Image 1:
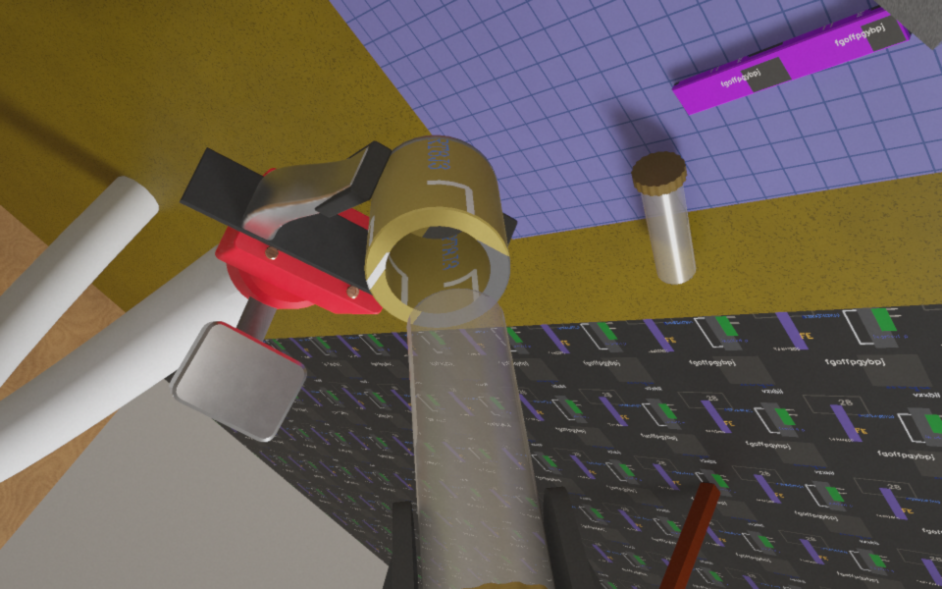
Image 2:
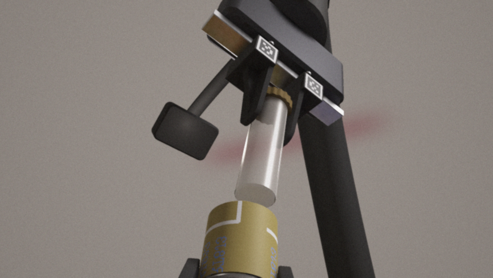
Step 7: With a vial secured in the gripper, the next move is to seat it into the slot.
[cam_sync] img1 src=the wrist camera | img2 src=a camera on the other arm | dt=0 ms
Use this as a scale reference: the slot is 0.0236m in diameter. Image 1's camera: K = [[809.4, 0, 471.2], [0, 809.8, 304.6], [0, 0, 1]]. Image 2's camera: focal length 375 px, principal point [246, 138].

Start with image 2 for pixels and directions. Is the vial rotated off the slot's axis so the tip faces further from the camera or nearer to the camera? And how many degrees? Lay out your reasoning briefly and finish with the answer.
Tip at [254, 198]
50 mm back along its center line: [267, 128]
If it were straight, that would be at [258, 131]
The difference has a component of 3.4 px nearer to the camera
At about 1.29 px/mm, that's 3.4 / 1.29 = 2.6 mm
Its rear end leans asin(2.6 / 50) = 3° that way, so its tip points further from the camera
So: 3 deg further

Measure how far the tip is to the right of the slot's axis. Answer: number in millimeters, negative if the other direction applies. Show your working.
Tip at [254, 198], slot at [242, 222]
Gap along the axis ≈ 13.8 mm
Pushed straight in, it lands at [253, 221]
Its miss has a component of 10.6 px to the right
Scale that way ≈ 2.14 px/mm
Offset = 10.6 / 2.14 = 5.0 mm
So: +5.0

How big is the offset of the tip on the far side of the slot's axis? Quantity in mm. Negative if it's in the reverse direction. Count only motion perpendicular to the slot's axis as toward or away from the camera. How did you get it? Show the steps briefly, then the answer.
Image 2: tip at [254, 198], slot at [242, 222]
Image 1: tip at [455, 322], slot at [437, 271]
Let g be the gap along the axis, d the offset away from image 2's camera, and s the offset to the right in image 2
s ≈ 5.0 mm
In image 2 it looks 12.0 mm out along the axis: 0.82 g - 0.57 d + 0.01 s = 12.0
In image 1 it looks 3.5 mm across the axis (right is positive): 0.57 d + 0.82 s = 3.5
Solving: g = 13.8 mm, d = -1.1 mm
So: -1.1

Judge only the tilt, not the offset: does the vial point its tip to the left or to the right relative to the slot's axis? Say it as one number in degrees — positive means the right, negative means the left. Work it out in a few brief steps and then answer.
Tip at [254, 198]
50 mm back along its center line: [267, 128]
If it were straight, that would be at [258, 131]
The difference has a component of 8.3 px to the right
At about 1.7 px/mm, that's 8.3 / 1.7 = 4.9 mm
Its rear end leans asin(4.9 / 50) = 6° that way, so its tip points to the left
So: -6
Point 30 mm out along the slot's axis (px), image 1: [440, 358]
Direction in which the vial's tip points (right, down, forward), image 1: [-0.10, -0.67, 0.74]
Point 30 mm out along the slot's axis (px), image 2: [246, 174]
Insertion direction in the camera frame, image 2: [-0.06, 0.67, -0.74]
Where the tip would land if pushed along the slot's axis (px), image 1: [453, 284]

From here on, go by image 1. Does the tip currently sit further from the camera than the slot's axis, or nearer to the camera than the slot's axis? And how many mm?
3.8 mm further

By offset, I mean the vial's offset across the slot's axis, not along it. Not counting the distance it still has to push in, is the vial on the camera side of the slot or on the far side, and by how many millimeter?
On the far side, 3.8 mm.

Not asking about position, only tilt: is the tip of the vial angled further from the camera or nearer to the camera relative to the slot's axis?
Nearer

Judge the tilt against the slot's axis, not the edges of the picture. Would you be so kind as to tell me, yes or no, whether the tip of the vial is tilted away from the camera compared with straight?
No
